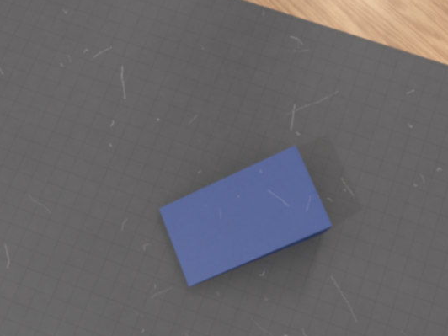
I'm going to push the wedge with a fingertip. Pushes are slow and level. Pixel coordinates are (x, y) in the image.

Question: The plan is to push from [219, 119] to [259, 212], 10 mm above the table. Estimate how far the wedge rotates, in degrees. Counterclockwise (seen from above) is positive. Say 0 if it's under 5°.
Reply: 0
